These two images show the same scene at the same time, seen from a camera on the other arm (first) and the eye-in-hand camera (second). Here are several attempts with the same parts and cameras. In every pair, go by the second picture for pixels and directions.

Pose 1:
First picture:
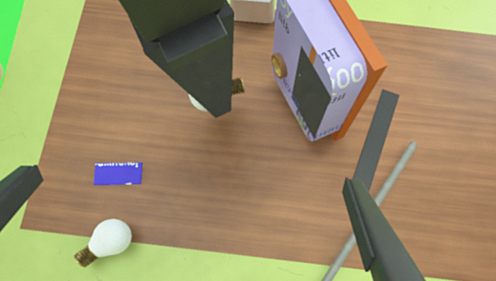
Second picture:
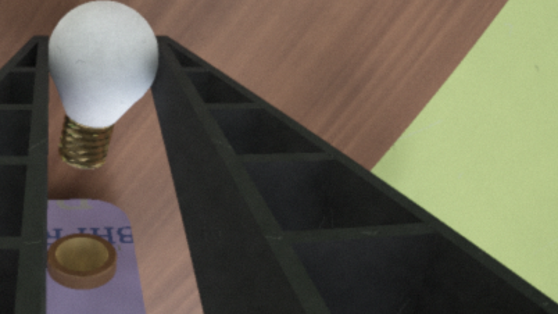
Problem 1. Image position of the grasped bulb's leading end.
(81, 156)
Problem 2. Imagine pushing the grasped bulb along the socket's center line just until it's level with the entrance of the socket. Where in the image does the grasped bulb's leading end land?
(80, 243)

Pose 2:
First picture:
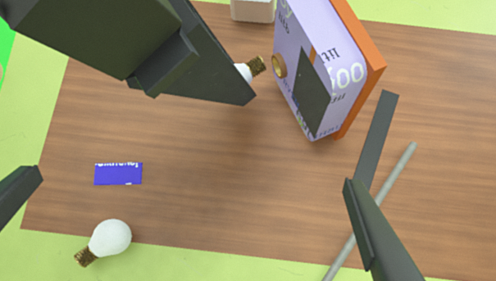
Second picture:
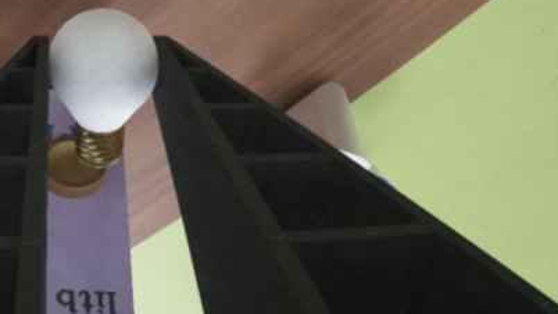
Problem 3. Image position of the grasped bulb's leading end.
(98, 152)
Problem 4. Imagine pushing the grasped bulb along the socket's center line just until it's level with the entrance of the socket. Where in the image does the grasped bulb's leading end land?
(93, 174)

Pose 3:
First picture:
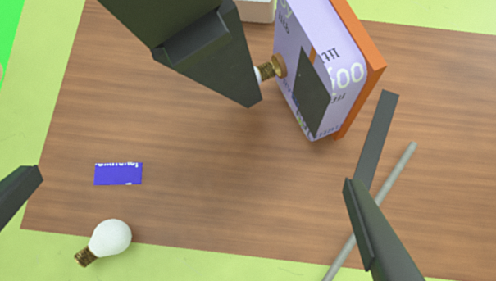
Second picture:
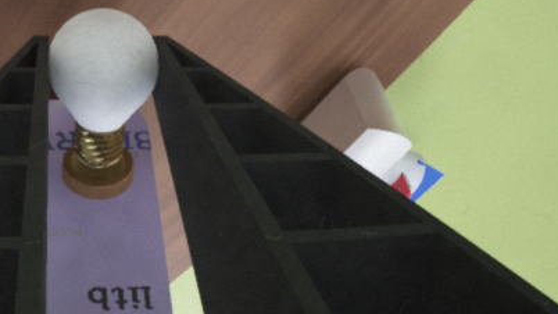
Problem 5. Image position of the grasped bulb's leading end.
(98, 152)
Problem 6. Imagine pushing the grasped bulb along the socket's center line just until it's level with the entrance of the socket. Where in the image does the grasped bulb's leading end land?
(98, 161)

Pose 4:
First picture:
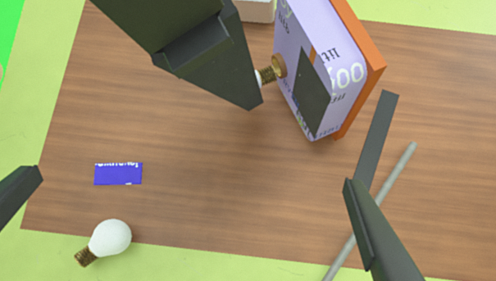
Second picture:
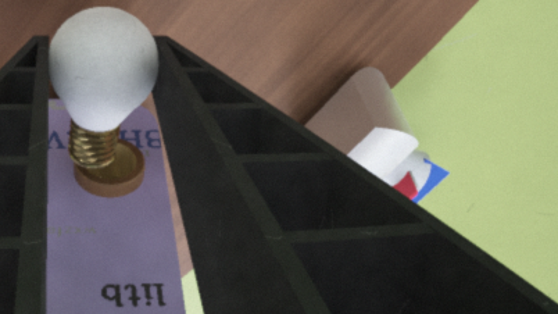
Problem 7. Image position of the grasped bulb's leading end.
(91, 153)
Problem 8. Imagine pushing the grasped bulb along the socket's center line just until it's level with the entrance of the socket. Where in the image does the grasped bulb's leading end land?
(91, 166)

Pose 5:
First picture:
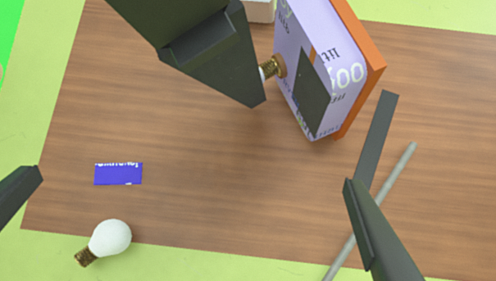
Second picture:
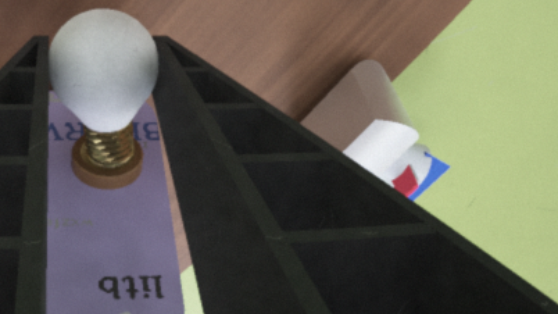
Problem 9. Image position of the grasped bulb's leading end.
(110, 151)
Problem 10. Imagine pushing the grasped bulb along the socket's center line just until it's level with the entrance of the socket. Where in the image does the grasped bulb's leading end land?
(109, 155)

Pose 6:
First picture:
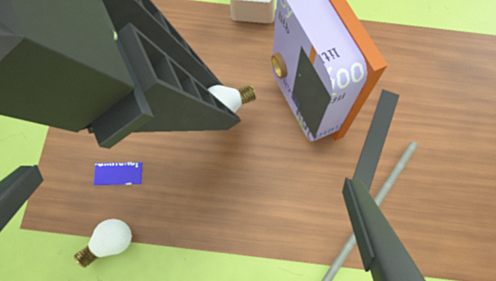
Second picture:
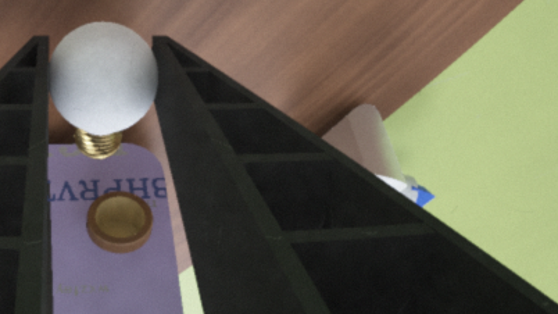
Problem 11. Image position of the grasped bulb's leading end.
(97, 139)
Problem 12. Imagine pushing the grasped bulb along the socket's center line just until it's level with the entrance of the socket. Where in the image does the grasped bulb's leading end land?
(94, 191)
